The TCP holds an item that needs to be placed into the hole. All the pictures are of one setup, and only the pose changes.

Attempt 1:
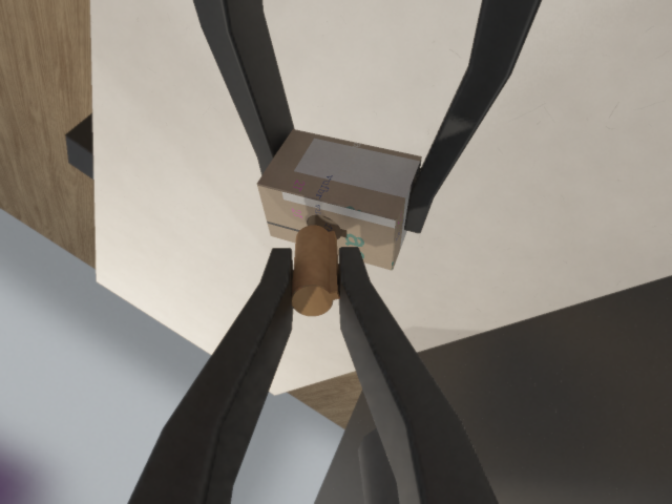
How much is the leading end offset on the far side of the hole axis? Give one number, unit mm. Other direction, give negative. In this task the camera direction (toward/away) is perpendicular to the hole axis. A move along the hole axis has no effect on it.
1
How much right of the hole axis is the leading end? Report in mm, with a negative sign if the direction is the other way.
-2
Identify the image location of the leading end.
(313, 239)
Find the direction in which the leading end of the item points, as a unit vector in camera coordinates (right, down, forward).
[-0.03, -0.55, 0.83]

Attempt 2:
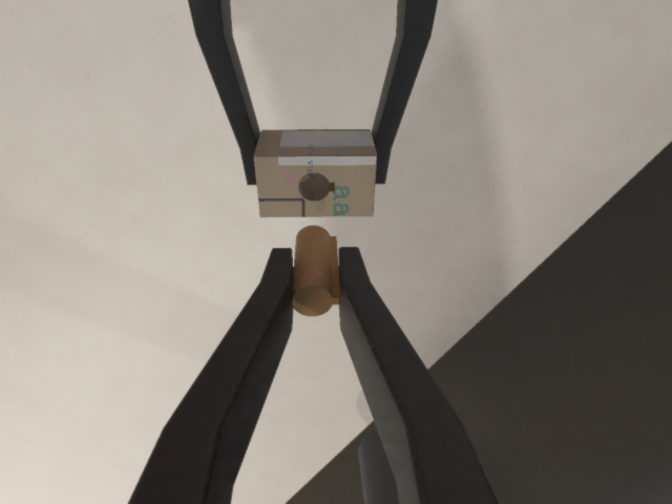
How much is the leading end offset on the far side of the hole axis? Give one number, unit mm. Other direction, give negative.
0
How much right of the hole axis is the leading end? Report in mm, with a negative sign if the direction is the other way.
0
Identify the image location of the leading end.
(313, 239)
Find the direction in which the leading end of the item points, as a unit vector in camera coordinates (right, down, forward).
[-0.03, -0.55, 0.83]

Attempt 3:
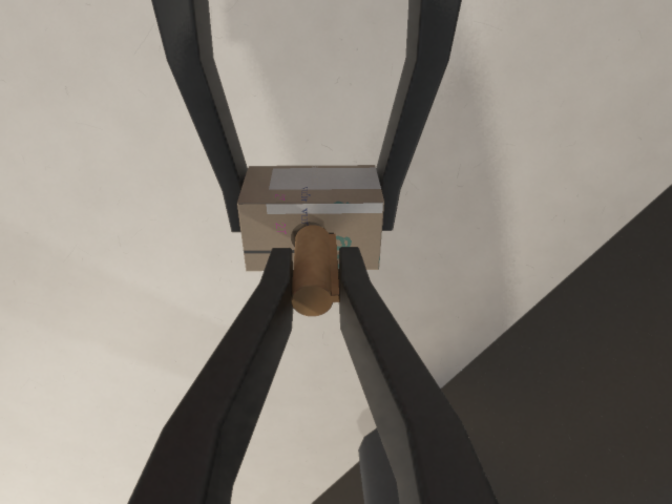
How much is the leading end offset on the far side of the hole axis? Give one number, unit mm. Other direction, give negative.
-2
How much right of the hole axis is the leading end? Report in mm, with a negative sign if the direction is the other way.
1
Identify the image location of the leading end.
(313, 239)
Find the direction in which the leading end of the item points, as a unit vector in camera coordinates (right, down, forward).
[-0.03, -0.55, 0.83]

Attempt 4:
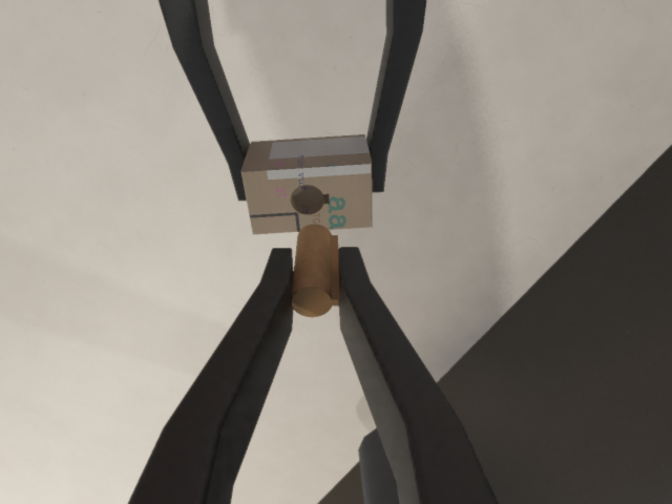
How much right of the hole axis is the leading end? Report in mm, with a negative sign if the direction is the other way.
3
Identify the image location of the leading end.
(314, 238)
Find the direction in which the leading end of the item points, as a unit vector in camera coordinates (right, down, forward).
[-0.01, -0.58, 0.82]

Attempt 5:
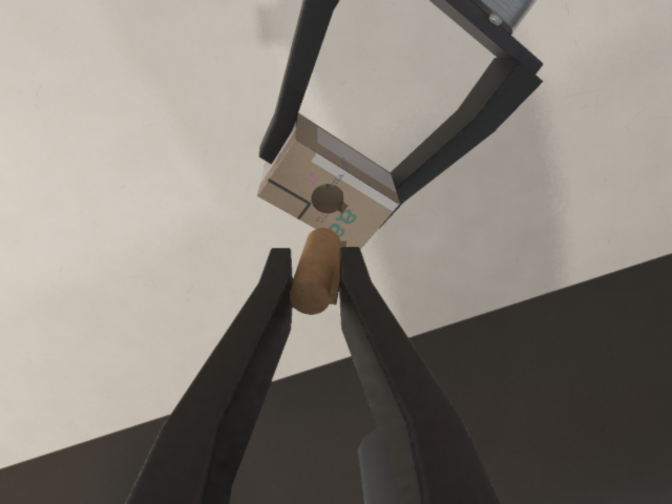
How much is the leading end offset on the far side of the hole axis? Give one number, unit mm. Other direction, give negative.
2
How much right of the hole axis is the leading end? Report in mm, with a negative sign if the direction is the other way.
-2
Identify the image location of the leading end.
(323, 242)
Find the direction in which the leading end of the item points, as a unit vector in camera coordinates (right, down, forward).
[0.11, -0.49, 0.87]

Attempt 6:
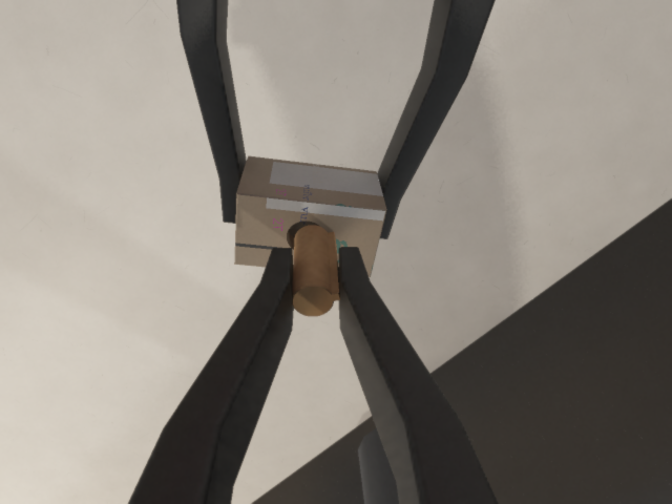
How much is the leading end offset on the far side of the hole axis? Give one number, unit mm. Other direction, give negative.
1
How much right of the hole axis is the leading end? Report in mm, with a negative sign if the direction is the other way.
2
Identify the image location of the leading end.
(312, 239)
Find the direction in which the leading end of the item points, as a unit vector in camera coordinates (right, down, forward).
[-0.05, -0.55, 0.83]

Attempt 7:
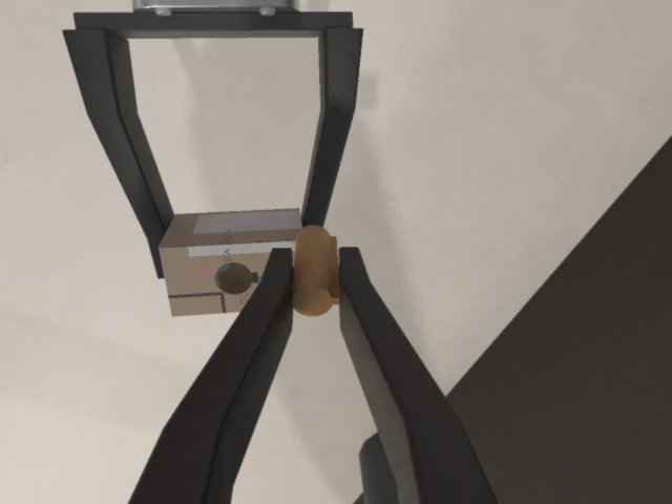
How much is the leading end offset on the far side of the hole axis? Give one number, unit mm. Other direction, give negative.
-18
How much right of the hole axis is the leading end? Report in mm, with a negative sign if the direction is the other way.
28
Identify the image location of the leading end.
(313, 239)
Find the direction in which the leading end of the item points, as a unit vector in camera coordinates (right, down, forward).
[-0.03, -0.55, 0.83]

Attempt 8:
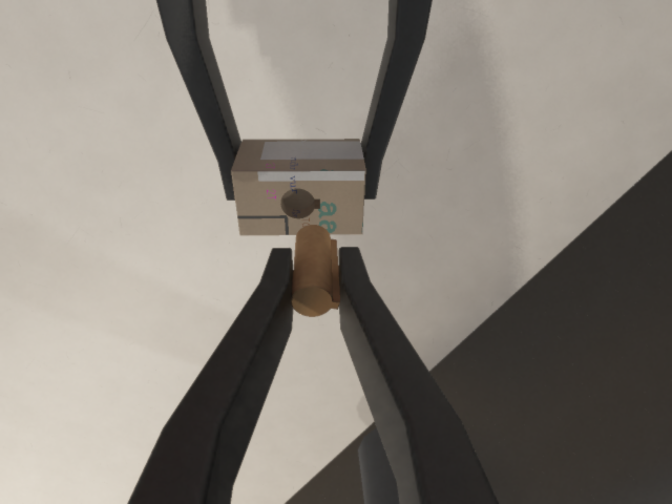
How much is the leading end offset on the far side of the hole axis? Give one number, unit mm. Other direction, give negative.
0
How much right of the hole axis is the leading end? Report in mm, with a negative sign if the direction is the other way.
6
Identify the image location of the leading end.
(313, 238)
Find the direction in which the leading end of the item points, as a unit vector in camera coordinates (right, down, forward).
[-0.03, -0.56, 0.83]
